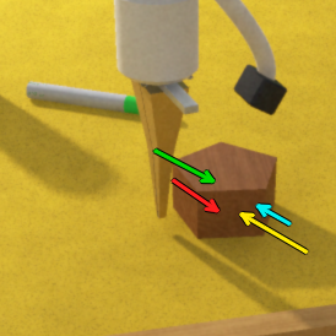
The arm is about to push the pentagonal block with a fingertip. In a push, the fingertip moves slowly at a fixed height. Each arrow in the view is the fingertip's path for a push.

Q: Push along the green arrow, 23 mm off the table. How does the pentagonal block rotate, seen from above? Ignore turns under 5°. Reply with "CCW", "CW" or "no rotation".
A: no rotation
